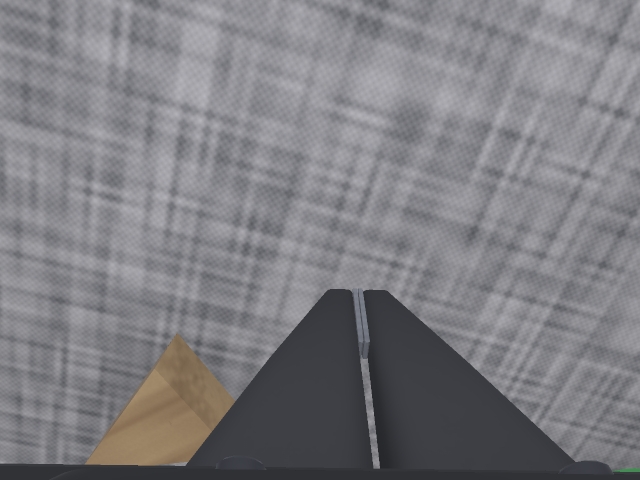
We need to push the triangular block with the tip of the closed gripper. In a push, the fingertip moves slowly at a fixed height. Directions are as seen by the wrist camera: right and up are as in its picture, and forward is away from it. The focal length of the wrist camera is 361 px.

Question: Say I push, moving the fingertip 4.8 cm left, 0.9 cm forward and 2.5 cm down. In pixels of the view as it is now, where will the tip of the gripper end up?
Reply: (174, 385)

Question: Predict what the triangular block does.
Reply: It slides, and turns counterclockwise by about 35° (seen from above).

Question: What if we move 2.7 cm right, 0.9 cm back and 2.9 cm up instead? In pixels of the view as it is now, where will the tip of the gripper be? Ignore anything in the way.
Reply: (486, 170)
